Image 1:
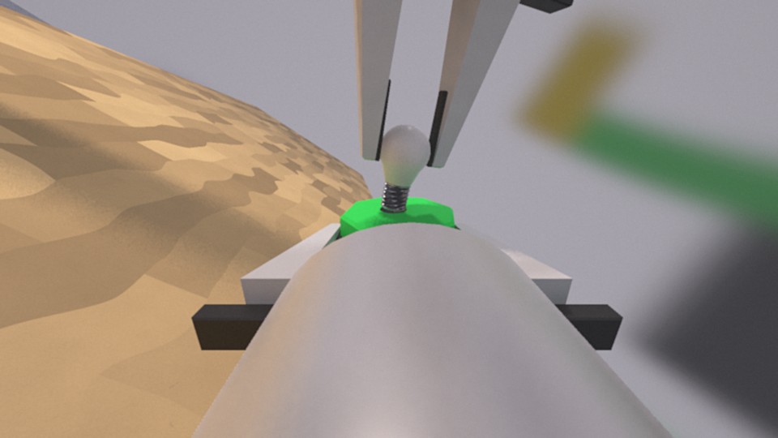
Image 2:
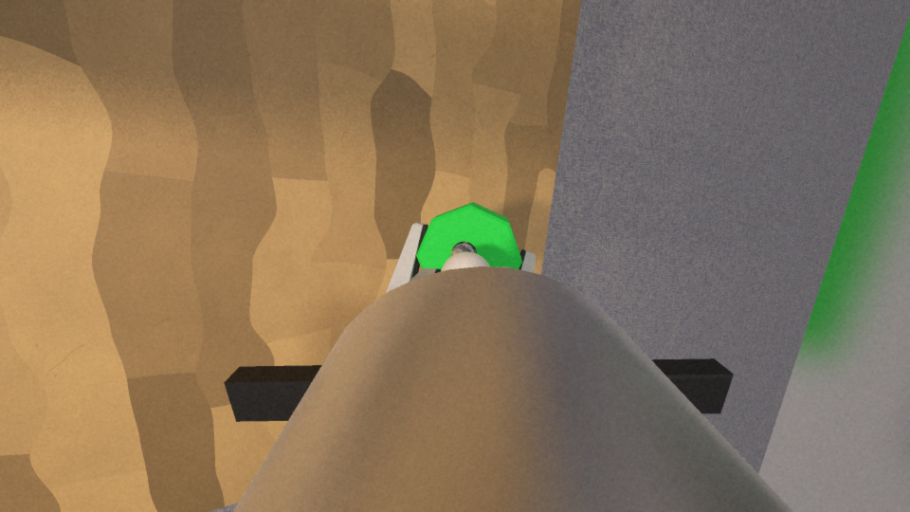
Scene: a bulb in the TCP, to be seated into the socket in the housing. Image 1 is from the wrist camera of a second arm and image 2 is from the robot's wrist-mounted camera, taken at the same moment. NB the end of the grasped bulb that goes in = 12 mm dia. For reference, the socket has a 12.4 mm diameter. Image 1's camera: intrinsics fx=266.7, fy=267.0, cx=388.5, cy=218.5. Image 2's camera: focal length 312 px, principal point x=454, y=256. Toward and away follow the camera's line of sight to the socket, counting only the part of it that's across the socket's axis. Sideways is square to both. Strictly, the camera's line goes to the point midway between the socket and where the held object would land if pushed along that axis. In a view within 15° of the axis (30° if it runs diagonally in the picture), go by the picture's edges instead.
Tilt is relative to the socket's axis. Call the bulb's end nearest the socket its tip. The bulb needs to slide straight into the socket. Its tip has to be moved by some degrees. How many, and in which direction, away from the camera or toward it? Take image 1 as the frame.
5 degrees, toward the camera.
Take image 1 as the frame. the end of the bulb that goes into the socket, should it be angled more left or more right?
right
